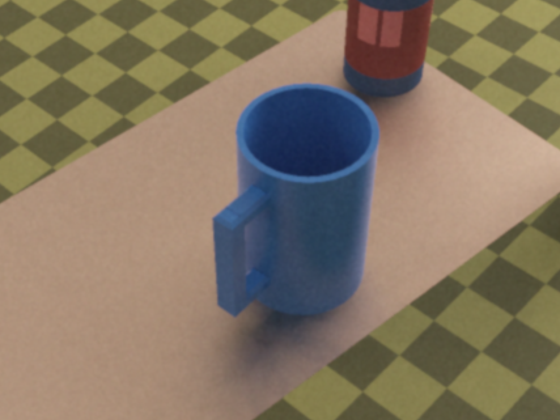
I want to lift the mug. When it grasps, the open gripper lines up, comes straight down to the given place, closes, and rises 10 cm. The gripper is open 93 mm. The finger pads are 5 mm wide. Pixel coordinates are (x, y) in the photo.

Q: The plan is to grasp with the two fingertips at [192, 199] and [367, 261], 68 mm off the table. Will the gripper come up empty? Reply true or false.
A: false
